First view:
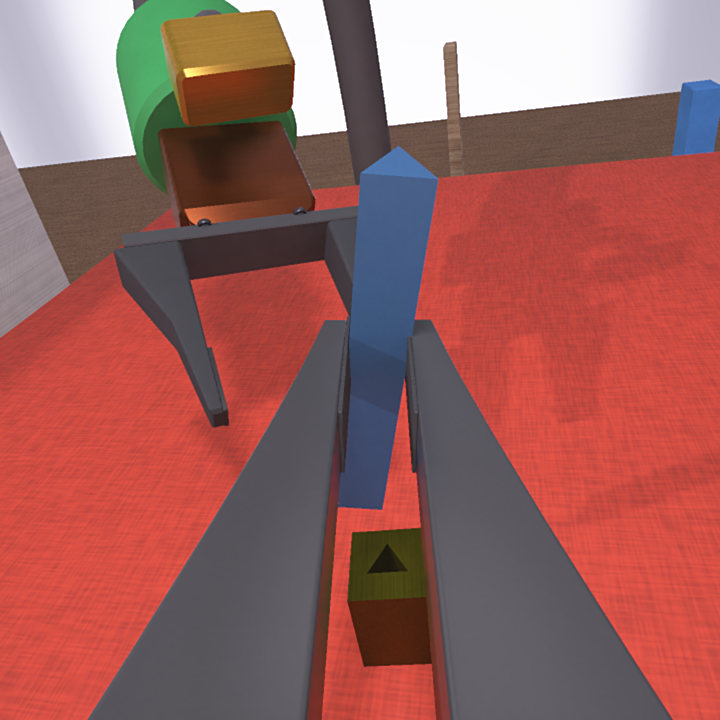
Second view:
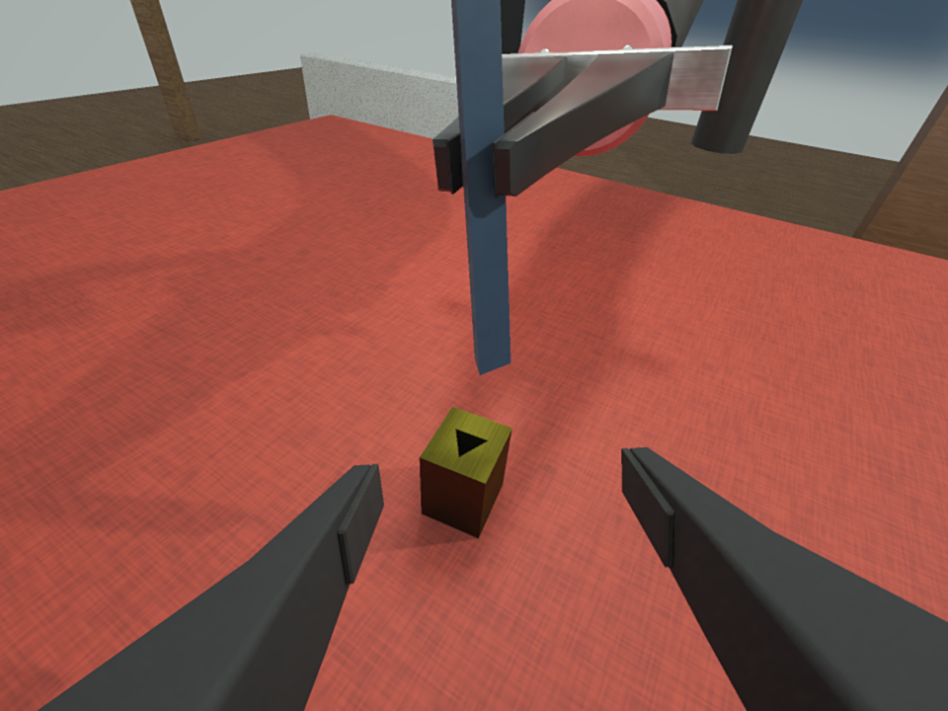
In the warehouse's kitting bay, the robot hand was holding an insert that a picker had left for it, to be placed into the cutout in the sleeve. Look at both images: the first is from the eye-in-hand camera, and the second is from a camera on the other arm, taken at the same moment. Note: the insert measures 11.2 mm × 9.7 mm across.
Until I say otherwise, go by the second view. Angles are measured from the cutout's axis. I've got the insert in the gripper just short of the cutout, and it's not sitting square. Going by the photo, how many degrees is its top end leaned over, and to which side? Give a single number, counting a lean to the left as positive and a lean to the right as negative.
8°

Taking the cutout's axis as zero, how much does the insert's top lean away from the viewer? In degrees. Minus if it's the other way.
16

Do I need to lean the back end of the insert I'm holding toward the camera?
Yes.

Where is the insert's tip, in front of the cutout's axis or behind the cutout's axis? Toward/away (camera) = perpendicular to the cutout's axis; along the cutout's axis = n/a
behind

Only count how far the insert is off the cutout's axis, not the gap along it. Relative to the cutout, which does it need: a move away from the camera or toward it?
toward

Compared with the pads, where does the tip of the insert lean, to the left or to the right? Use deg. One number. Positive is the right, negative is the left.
5
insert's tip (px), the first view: (360, 497)
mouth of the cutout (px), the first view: (387, 562)
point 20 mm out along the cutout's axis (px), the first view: (378, 514)
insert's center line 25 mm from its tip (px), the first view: (367, 437)
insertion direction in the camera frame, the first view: [0.14, 0.84, 0.53]
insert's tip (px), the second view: (488, 365)
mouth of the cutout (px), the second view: (467, 441)
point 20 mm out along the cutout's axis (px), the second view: (470, 397)
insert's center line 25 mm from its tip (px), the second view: (483, 278)
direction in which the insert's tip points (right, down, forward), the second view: [0.06, 0.91, 0.41]
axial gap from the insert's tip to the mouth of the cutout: 30.6 mm
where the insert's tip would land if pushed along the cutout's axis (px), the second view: (481, 436)
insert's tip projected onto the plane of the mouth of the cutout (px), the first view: (376, 574)
